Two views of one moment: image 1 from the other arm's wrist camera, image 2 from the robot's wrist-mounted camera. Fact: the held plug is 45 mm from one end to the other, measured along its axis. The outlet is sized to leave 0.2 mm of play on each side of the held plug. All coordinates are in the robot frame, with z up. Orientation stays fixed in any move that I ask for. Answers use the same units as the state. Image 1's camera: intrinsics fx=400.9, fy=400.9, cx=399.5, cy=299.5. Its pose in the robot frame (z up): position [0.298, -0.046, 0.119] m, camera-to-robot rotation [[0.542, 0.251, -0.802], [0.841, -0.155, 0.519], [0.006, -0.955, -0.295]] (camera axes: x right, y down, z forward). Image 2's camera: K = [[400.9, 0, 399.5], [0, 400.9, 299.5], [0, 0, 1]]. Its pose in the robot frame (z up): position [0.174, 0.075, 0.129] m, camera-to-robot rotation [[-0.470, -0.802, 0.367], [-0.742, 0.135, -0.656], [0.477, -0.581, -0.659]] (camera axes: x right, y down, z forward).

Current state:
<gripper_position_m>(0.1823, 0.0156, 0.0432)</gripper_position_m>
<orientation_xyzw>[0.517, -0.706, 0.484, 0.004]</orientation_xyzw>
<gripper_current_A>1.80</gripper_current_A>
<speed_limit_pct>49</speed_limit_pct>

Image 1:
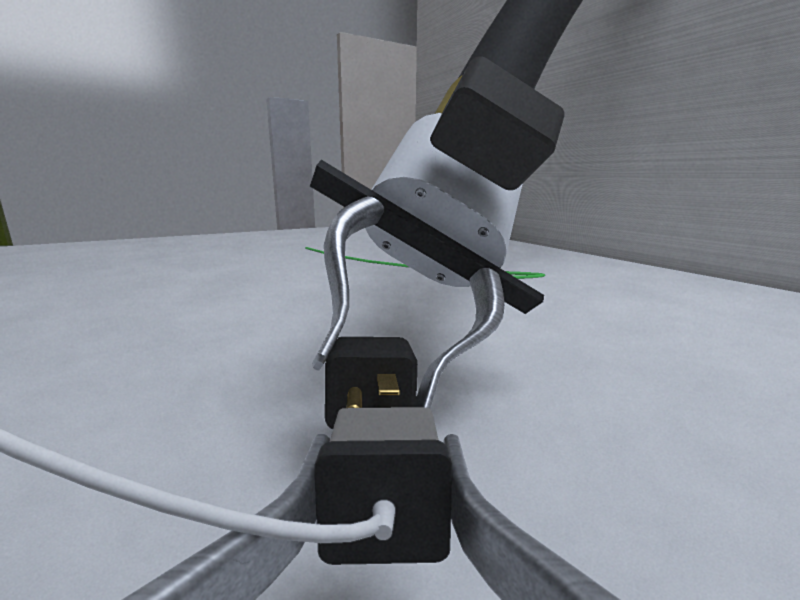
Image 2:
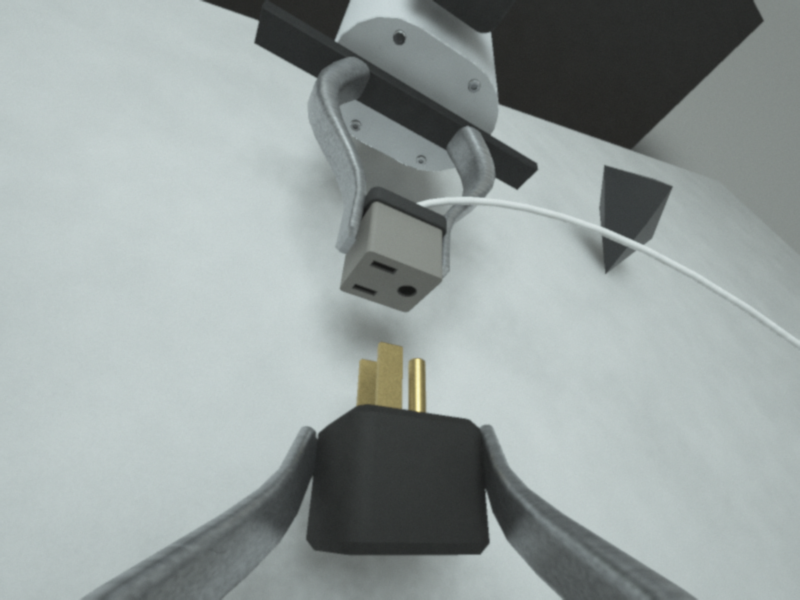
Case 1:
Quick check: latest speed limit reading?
49%
